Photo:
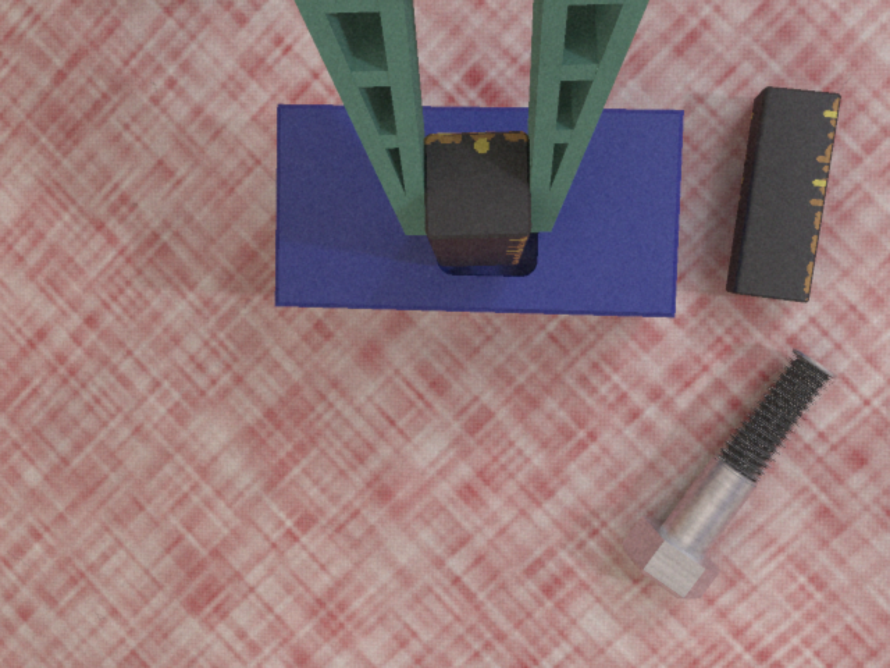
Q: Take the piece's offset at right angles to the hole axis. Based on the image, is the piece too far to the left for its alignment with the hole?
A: Yes

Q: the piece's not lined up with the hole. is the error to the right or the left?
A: to the left

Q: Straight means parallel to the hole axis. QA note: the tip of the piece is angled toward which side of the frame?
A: Left

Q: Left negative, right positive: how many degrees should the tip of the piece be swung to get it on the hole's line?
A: 2°

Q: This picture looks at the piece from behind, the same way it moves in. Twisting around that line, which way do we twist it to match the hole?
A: Clockwise.

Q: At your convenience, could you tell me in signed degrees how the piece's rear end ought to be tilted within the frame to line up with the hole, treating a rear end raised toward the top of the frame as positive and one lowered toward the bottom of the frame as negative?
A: -6°

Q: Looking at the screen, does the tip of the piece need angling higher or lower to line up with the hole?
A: Higher
